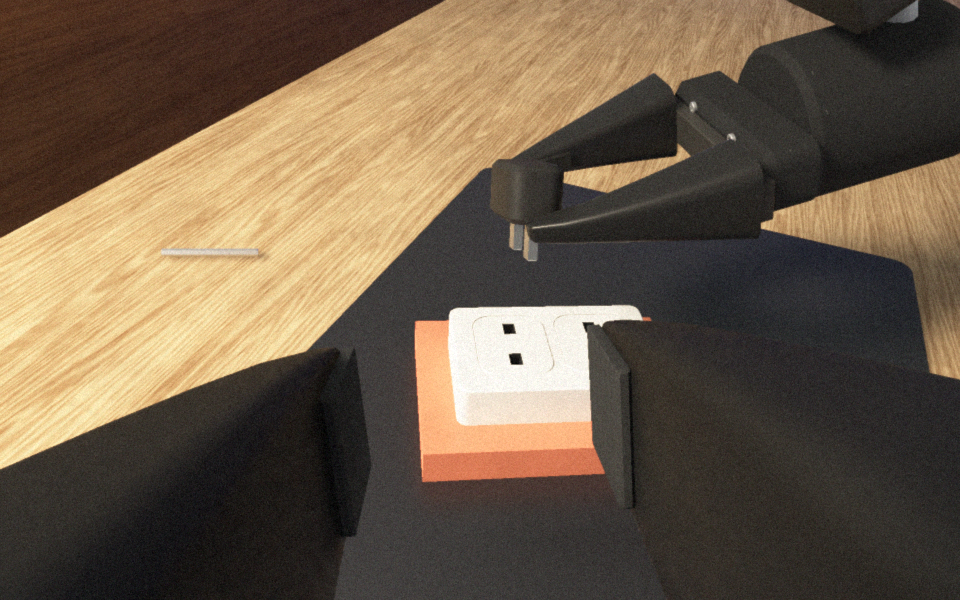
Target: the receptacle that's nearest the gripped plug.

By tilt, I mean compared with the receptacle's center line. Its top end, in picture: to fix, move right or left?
right
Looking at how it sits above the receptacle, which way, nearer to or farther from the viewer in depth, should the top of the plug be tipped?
Toward the viewer
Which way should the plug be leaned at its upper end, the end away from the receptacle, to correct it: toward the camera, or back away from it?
Toward the camera
